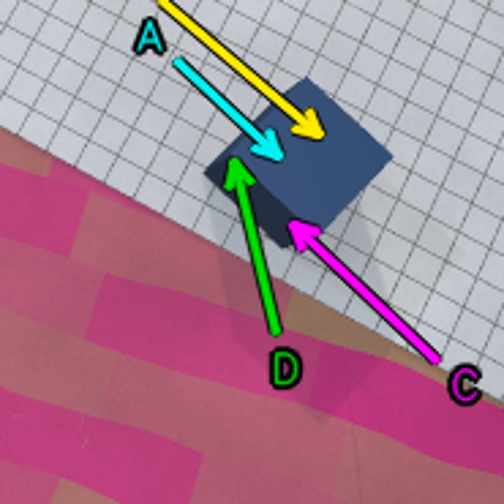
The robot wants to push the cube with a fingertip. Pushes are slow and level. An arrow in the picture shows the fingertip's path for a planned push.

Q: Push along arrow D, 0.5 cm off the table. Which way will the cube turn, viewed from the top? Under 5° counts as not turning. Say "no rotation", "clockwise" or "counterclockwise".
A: clockwise
